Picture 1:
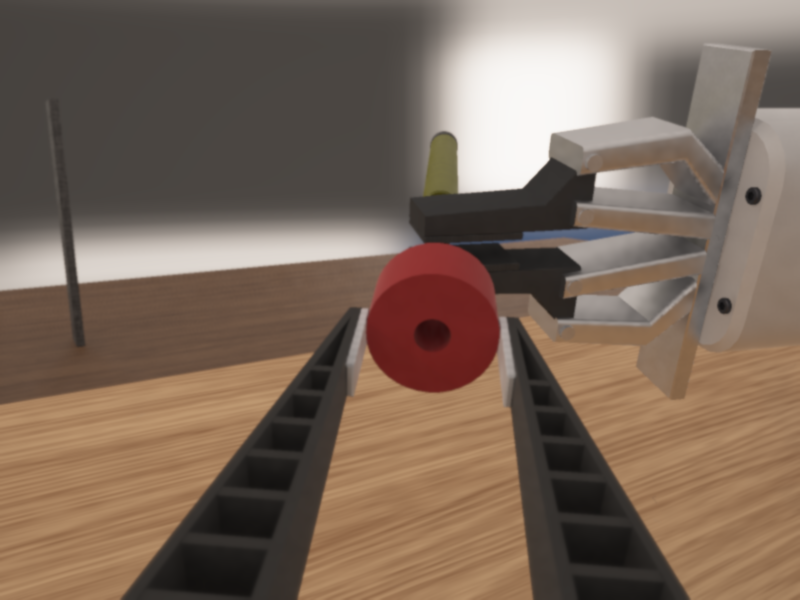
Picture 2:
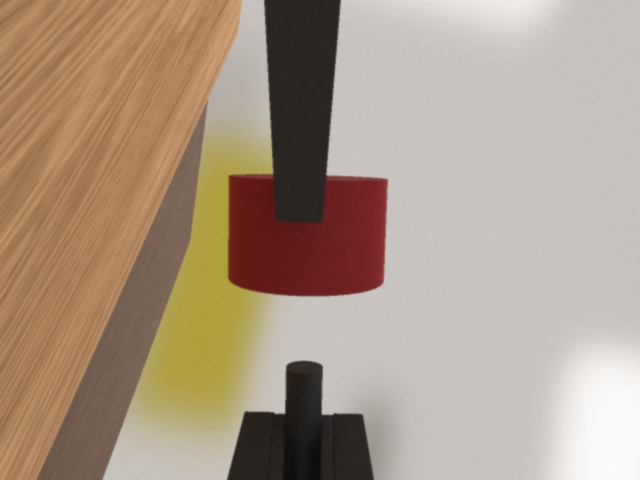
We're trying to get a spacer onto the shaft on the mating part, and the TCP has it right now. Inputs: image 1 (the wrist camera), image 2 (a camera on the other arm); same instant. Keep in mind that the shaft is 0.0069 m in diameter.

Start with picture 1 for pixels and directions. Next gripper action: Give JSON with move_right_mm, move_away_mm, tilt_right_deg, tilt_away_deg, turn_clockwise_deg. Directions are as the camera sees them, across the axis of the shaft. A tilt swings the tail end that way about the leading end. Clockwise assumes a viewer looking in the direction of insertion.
{"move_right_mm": 0.0, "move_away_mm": 0.0, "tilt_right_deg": 0, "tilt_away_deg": 0, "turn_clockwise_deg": 0}
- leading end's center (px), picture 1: (434, 299)
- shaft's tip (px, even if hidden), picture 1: (436, 272)
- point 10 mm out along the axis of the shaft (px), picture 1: (435, 287)
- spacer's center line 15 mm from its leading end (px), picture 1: (432, 328)
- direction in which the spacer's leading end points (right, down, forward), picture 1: [0.07, -0.42, 0.91]
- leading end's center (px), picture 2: (306, 279)
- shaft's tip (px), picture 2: (304, 366)
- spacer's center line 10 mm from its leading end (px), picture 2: (307, 224)
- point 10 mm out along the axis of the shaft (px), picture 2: (305, 314)
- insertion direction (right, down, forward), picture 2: [-0.02, 0.99, 0.14]
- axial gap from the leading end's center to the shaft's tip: 16.6 mm
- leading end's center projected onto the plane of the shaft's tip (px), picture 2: (304, 366)
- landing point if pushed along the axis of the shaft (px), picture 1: (436, 272)
